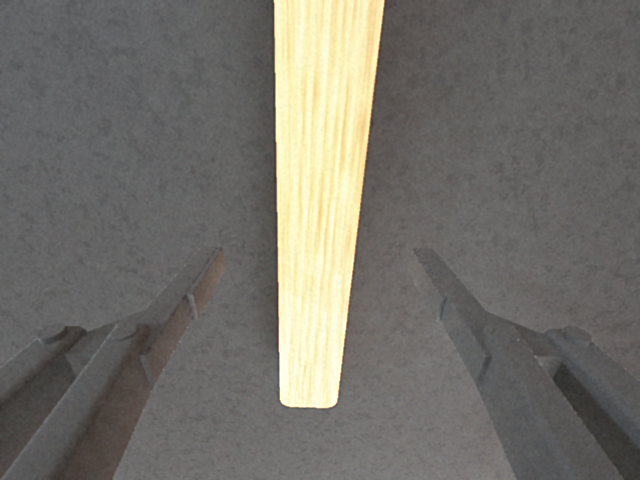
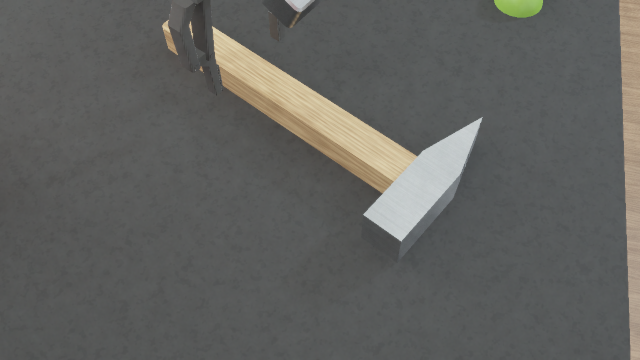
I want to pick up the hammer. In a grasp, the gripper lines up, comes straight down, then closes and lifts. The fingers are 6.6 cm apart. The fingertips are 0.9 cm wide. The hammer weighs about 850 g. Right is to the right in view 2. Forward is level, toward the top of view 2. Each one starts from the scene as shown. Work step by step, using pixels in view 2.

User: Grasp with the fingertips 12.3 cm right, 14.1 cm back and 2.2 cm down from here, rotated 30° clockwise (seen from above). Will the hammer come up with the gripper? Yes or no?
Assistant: Open fingertips: (371, 245) and (455, 214)
Their height above the table: 0.7 cm
Way in: clear.
The fingers overlap it by 2.5 cm from their tips.
They meet a corner or a slope.
That's too steep for friction to hold.
Answer: No

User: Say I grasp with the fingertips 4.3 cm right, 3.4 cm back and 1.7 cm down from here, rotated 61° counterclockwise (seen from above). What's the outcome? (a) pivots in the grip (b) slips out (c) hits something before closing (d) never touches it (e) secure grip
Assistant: Open fingertips: (286, 80) and (318, 138)
Their height above the table: 1.2 cm
Way in: a finger hits the hammer at (323, 129).
Answer: c
